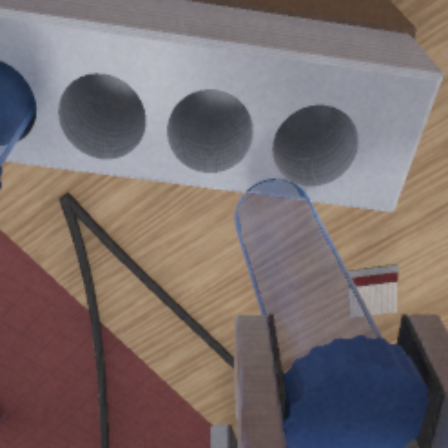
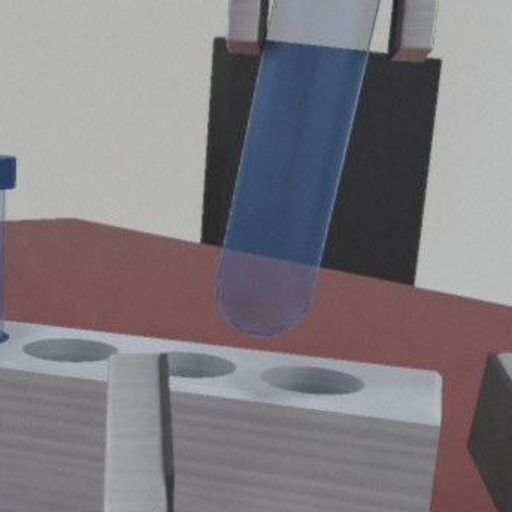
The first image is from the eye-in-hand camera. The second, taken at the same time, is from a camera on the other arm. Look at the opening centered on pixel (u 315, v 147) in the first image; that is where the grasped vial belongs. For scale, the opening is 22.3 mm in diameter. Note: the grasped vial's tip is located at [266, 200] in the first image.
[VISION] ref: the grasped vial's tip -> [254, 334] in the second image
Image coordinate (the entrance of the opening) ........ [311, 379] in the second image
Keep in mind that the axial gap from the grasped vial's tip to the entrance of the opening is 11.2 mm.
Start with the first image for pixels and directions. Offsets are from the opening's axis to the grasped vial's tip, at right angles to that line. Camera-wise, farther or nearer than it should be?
Farther

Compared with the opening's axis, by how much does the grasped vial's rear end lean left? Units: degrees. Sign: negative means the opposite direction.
-7

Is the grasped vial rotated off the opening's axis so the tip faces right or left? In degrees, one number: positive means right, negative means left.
-7

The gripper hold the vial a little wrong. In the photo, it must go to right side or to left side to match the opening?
Right side
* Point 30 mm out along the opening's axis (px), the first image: [331, 203]
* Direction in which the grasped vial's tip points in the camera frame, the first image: [-0.11, -0.61, 0.79]
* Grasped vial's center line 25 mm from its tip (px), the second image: [280, 212]
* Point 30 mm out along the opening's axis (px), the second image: [325, 240]
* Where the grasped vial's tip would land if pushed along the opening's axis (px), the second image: [249, 386]
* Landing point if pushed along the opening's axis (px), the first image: [264, 181]
